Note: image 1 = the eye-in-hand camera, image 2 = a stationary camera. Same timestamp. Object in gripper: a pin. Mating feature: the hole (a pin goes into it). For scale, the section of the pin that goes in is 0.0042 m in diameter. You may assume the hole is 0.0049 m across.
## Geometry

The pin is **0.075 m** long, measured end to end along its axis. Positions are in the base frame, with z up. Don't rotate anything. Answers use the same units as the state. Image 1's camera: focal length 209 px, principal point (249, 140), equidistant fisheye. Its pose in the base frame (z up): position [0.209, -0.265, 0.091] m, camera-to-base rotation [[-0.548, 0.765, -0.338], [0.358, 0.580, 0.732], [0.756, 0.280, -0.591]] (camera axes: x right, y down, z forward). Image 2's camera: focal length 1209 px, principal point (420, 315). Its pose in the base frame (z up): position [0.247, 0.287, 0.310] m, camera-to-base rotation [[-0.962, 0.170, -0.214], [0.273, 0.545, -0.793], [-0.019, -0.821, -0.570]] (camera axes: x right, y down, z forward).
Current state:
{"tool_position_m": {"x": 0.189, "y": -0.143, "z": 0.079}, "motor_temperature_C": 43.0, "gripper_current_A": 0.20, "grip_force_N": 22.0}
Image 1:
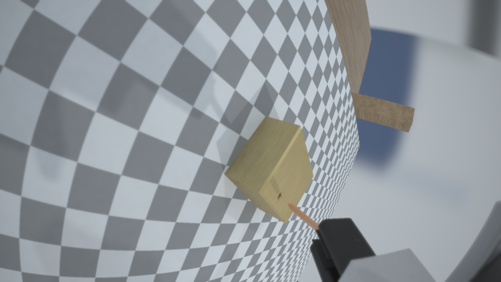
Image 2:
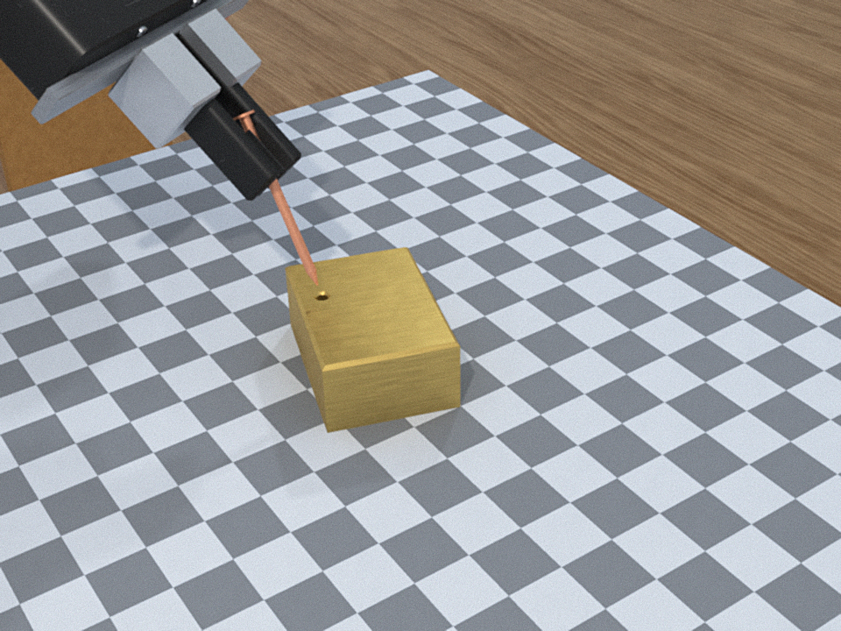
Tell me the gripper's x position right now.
0.189 m
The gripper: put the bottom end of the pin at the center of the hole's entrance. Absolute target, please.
{"x": 0.187, "y": -0.145, "z": 0.072}
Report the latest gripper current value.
0.20 A
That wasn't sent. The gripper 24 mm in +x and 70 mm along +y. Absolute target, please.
{"x": 0.213, "y": -0.073, "z": 0.079}
